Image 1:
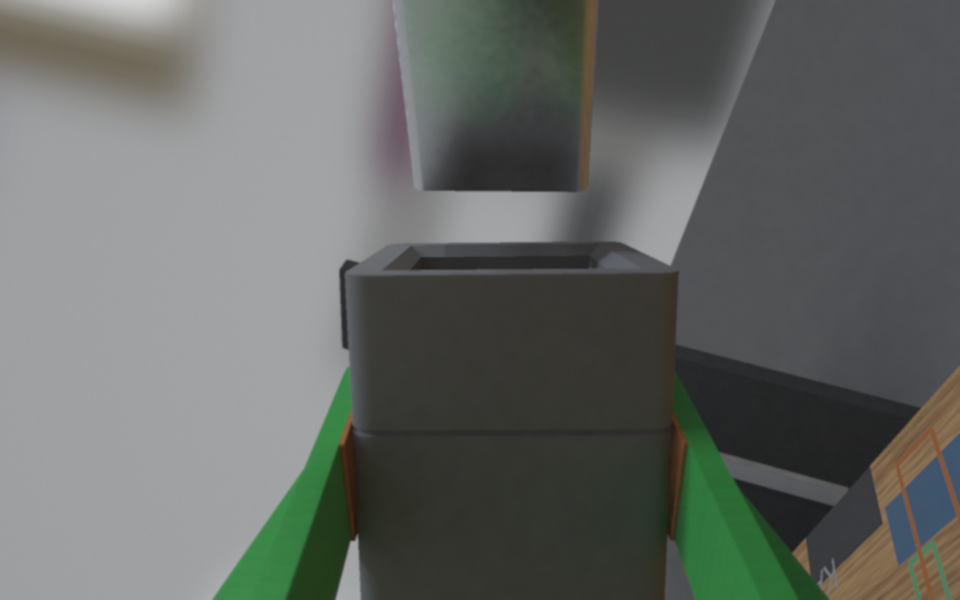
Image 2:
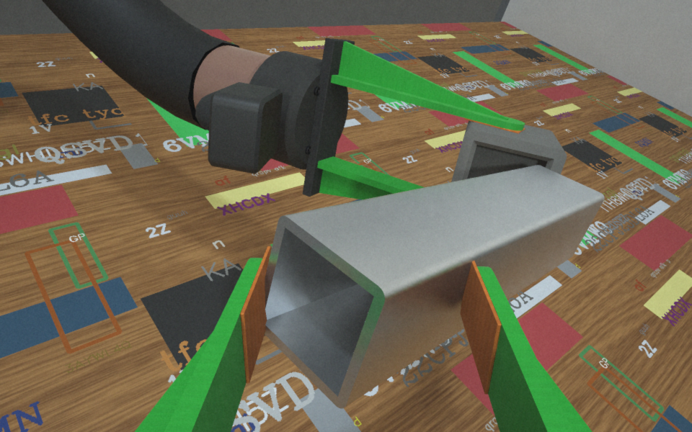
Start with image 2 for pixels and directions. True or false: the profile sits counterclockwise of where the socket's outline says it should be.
False.

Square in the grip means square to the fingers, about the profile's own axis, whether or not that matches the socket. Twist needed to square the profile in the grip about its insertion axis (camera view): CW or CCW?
CCW

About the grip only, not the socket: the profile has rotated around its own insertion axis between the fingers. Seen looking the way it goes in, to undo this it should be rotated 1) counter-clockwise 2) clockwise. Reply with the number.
1

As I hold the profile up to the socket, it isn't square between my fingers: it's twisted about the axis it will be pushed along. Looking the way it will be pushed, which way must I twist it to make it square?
Counterclockwise

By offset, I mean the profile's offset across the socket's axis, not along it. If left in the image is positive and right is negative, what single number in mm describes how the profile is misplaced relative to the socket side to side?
-18 mm

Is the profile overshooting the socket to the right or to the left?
right

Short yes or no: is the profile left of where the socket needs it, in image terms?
No

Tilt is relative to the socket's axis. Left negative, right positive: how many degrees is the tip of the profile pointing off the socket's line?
23°

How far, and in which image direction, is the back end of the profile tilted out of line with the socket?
23° to the left

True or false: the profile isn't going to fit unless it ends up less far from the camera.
True

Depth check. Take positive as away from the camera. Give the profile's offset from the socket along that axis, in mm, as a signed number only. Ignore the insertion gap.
+10

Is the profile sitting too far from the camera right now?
Yes

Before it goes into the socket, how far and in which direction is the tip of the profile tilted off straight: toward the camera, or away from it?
15° away from the camera
